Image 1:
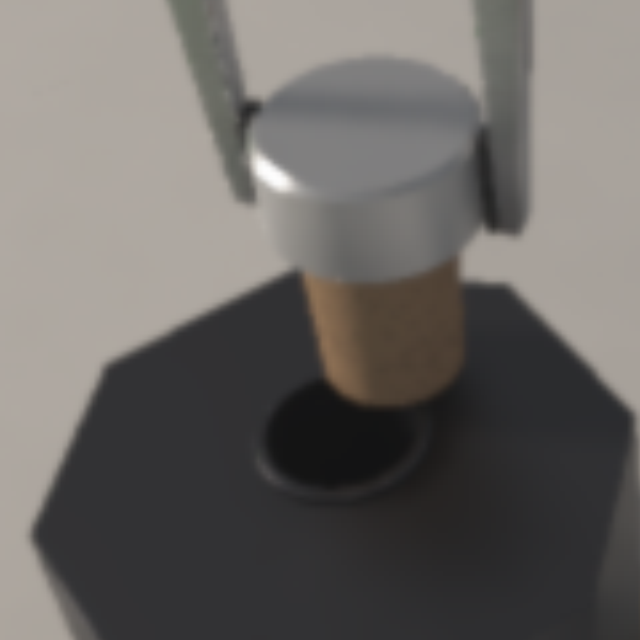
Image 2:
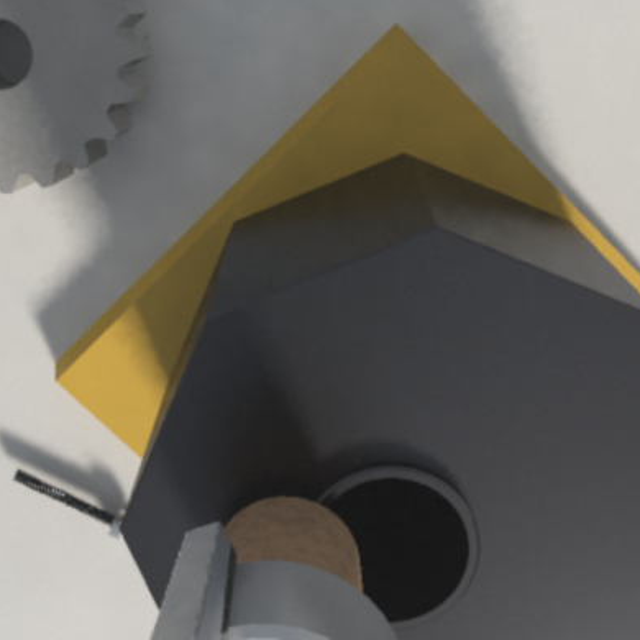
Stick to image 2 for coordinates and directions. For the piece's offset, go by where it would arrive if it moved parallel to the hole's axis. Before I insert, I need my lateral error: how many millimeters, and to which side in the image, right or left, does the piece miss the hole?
14.3 mm, left
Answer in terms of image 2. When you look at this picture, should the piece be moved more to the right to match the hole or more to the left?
right
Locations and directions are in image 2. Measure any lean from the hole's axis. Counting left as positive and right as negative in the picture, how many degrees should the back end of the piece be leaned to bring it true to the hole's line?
-2°
